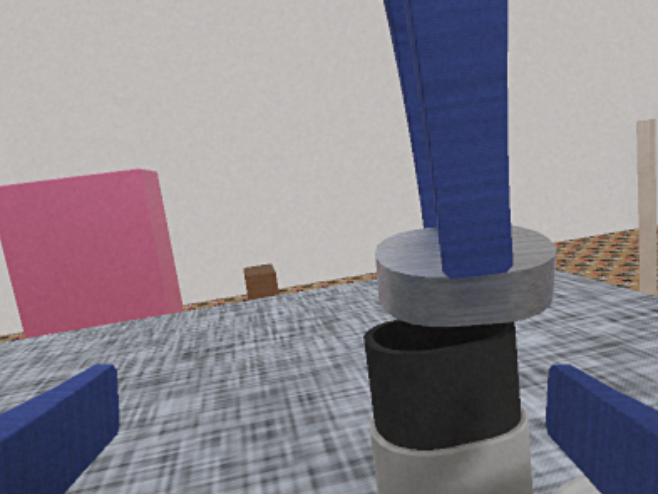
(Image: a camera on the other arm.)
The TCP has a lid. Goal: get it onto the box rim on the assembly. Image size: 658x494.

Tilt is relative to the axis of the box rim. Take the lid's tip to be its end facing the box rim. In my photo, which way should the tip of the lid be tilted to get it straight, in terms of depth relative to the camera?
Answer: Toward the camera
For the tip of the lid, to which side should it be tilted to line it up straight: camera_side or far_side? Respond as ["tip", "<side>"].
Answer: ["tip", "camera_side"]
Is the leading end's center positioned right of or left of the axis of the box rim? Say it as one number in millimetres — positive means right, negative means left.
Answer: 7
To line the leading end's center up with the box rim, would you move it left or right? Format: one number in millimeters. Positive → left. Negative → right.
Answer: 7
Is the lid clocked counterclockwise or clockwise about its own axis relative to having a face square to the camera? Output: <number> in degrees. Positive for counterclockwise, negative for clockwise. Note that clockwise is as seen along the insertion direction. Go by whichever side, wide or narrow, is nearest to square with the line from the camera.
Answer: 12.4
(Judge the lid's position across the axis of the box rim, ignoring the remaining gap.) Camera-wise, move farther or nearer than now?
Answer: Nearer
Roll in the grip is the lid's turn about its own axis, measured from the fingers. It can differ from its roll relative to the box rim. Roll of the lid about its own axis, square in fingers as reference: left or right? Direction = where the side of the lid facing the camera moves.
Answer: Right
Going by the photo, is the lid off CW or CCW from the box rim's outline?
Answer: It's off 12.3° CW.
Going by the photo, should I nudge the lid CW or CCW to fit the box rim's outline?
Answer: Nudge it 12.3° CCW.
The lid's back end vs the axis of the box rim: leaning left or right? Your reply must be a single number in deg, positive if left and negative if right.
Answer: -4.1
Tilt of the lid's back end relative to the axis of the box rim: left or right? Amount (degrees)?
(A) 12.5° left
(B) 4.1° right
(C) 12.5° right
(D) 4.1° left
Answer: B
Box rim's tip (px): (437, 329)
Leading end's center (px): (462, 293)
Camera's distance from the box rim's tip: 13.2 cm
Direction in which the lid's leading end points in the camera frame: [0.10, 0.92, 0.38]
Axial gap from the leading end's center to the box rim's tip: 8 mm
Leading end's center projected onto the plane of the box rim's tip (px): (464, 323)
